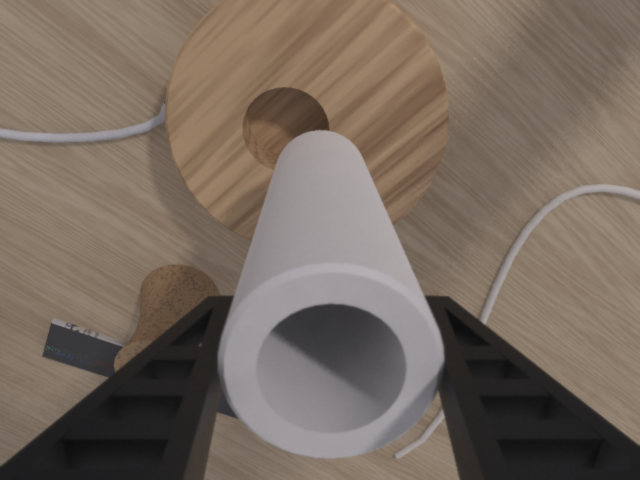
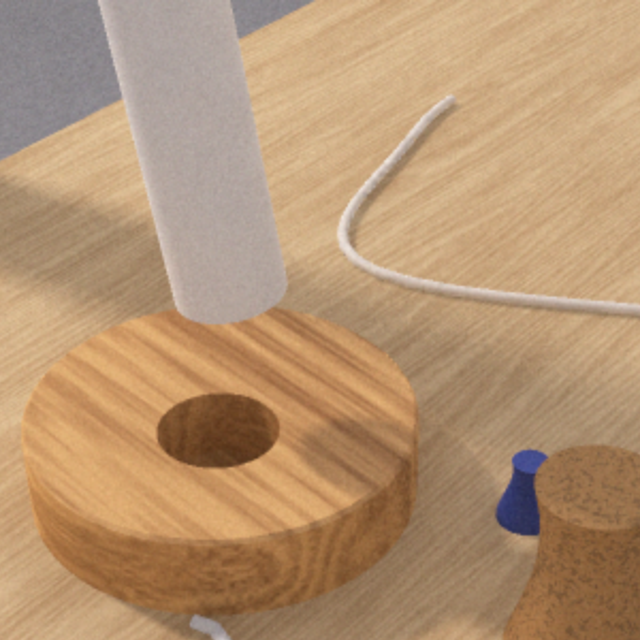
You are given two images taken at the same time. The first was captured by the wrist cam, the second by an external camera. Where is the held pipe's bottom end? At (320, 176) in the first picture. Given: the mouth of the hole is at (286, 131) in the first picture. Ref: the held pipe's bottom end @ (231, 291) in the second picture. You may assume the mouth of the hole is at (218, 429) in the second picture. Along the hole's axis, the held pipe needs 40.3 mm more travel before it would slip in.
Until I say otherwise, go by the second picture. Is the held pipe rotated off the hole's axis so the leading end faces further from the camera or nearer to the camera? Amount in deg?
1° nearer
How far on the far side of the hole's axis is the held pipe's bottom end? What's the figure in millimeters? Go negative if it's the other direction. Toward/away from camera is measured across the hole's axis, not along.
15
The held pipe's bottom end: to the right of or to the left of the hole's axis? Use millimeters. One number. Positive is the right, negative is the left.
6
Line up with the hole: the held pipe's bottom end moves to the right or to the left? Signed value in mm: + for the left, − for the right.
6
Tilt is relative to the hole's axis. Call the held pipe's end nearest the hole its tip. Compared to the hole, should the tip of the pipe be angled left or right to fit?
Left.
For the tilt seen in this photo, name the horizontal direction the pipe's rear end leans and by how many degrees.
Left, 9°
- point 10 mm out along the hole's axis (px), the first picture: (284, 138)
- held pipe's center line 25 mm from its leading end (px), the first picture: (321, 193)
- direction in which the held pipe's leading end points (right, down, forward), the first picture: [-0.01, -0.34, 0.94]
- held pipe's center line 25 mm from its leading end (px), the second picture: (214, 219)
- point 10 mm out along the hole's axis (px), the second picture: (216, 403)
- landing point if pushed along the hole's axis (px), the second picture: (236, 400)
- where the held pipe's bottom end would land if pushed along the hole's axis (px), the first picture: (320, 142)
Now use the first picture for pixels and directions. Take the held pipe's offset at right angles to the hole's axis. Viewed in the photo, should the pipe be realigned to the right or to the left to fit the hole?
Left
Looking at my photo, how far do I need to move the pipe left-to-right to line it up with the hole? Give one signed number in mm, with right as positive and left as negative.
-15 mm
